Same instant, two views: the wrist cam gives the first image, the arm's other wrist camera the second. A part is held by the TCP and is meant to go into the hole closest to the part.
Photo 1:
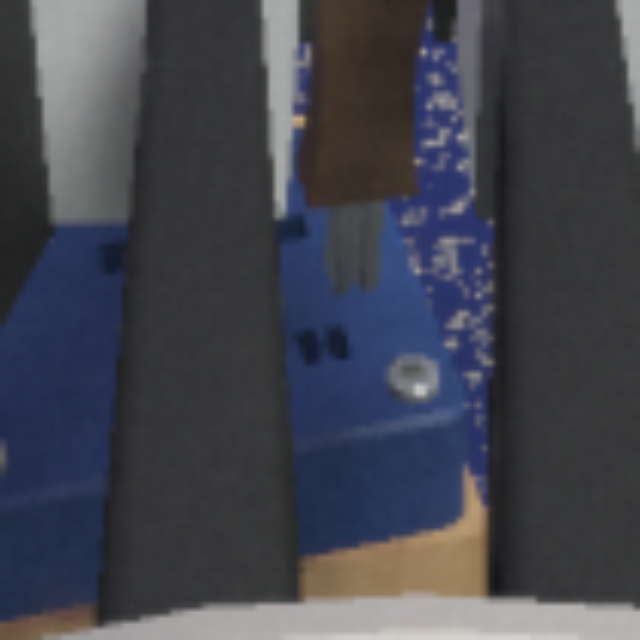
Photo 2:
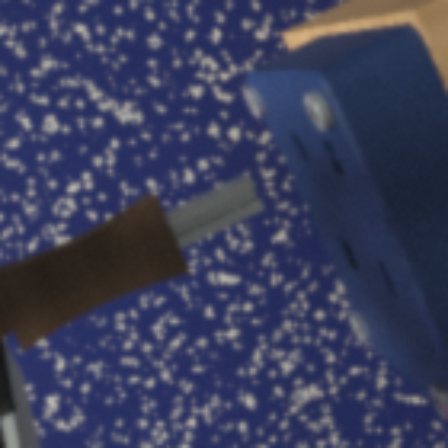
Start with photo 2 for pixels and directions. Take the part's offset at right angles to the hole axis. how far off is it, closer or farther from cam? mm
closer, 6.6 mm
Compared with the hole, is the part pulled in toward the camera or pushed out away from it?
Pulled in
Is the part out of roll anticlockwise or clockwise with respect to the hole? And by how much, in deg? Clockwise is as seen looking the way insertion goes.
Unclear from this view: probably between 32.0 degrees clockwise and 11.0 degrees anticlockwise. I'd look again from closer, or from another side.
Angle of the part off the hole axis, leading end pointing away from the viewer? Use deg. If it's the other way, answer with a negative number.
5.4
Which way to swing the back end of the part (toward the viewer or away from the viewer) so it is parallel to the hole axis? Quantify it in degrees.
away, 5.4 degrees
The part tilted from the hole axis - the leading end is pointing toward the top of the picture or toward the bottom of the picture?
down
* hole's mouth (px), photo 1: (323, 344)
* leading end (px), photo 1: (350, 277)
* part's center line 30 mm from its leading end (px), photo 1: (363, 49)
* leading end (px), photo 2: (253, 191)
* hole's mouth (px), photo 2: (333, 157)
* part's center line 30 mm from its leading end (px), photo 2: (63, 282)
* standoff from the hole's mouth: 14.1 mm
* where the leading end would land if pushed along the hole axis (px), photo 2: (338, 147)
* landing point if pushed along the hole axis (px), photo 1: (353, 379)
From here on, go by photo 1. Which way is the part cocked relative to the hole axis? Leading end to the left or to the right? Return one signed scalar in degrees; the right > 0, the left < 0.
-3.5
